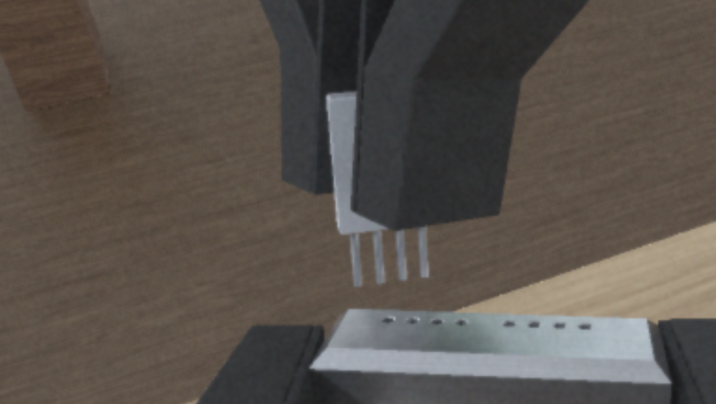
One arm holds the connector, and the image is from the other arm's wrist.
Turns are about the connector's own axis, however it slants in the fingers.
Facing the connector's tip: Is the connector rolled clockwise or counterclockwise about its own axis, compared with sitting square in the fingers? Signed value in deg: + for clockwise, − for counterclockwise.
-26.1
